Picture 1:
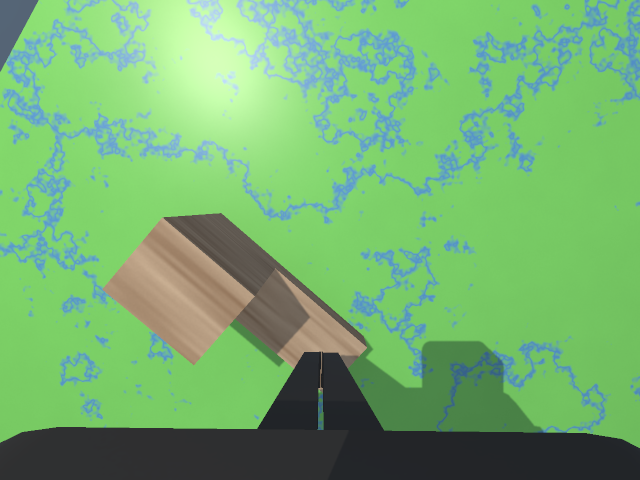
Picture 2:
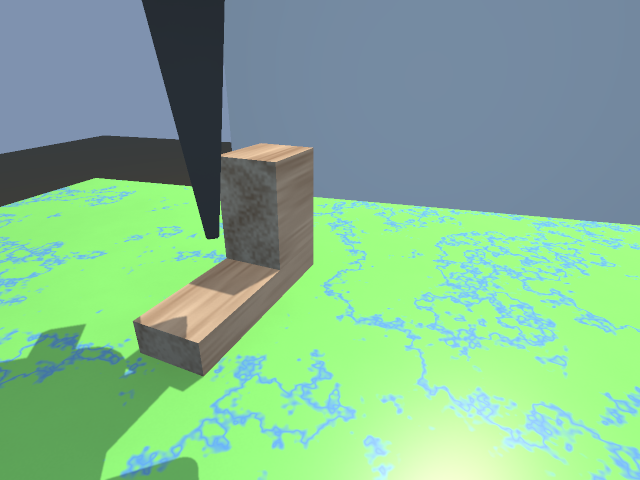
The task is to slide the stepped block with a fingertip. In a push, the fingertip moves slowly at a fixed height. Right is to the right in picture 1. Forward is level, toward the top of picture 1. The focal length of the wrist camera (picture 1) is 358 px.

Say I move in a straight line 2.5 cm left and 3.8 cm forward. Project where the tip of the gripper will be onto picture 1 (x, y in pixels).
(255, 261)

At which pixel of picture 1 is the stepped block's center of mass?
(236, 288)

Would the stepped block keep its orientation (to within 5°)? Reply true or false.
false
